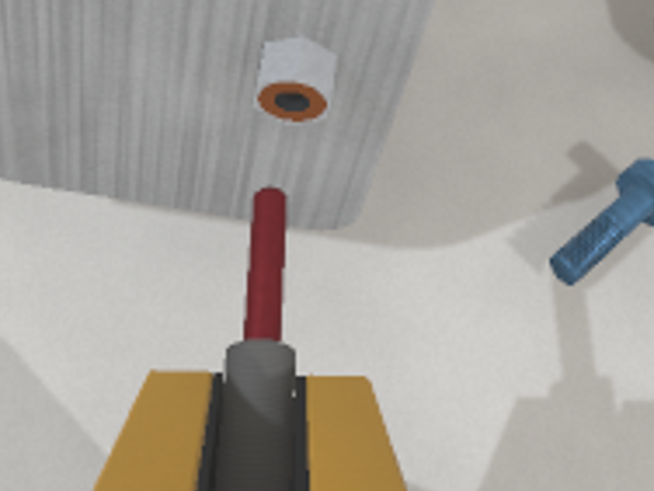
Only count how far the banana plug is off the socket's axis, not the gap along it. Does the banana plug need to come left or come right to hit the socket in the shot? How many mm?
Right, 0.9 mm
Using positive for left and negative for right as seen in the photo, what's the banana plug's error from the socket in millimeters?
+0.9 mm
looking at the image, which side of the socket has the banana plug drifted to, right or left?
left
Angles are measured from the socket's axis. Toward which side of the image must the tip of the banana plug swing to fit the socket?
Right
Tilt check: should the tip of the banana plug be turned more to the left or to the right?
right
